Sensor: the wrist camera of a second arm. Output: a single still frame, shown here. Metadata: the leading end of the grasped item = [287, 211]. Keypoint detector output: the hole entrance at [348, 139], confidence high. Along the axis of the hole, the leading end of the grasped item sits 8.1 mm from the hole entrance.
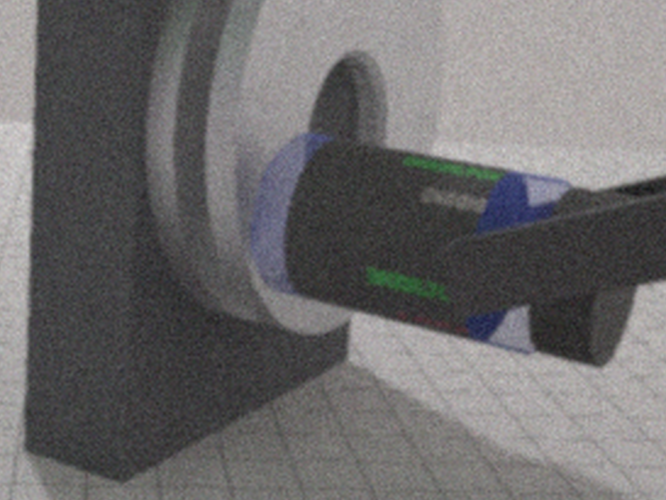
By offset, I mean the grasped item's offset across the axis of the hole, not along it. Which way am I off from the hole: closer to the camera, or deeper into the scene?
Closer to the camera.
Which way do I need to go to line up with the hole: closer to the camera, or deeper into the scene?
Deeper into the scene.
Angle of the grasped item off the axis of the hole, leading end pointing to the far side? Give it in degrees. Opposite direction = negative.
-1
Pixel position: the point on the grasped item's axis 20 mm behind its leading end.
[369, 229]
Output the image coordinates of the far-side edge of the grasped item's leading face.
[318, 214]
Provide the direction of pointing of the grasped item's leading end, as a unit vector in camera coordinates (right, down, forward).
[-0.84, -0.19, 0.51]
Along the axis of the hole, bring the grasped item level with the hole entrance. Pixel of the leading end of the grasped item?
[256, 205]
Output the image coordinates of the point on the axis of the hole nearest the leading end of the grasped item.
[377, 144]
